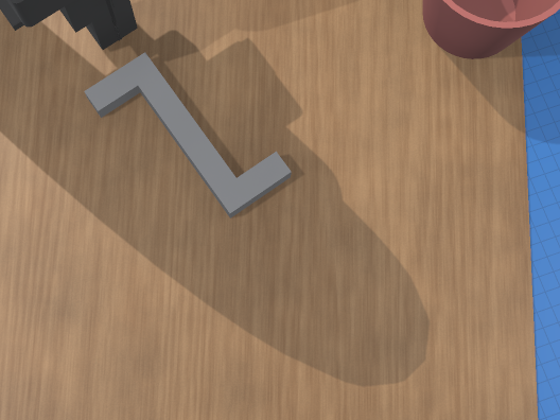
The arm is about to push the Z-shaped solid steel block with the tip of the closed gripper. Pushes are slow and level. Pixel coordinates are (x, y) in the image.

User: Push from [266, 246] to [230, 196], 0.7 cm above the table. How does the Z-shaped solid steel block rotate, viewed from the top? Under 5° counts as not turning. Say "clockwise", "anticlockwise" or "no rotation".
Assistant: no rotation
